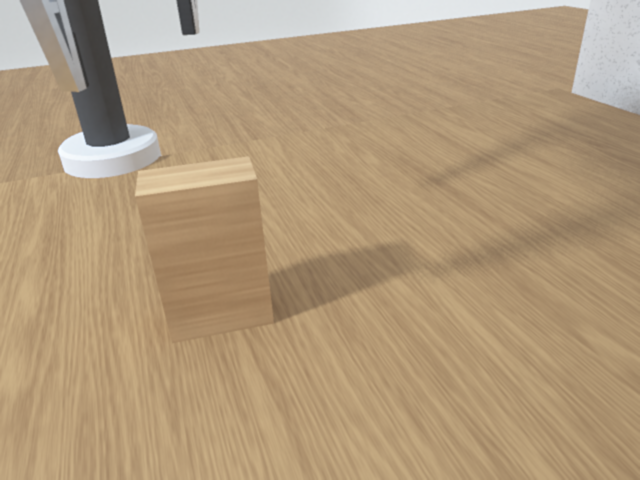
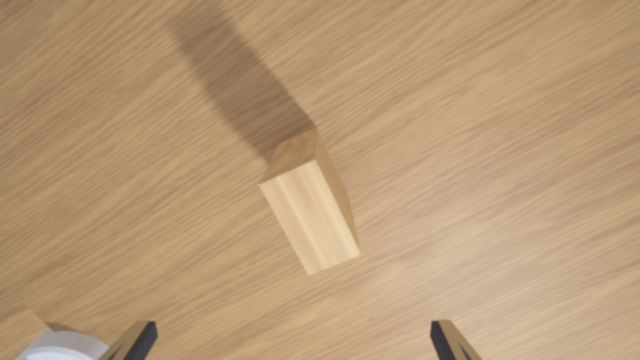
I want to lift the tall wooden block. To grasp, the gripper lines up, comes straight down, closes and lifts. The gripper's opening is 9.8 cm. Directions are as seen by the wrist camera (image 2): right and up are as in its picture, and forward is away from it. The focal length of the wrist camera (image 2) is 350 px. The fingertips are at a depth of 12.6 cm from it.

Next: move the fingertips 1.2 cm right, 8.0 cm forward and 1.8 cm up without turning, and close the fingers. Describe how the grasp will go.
It slips out as the fingers close.
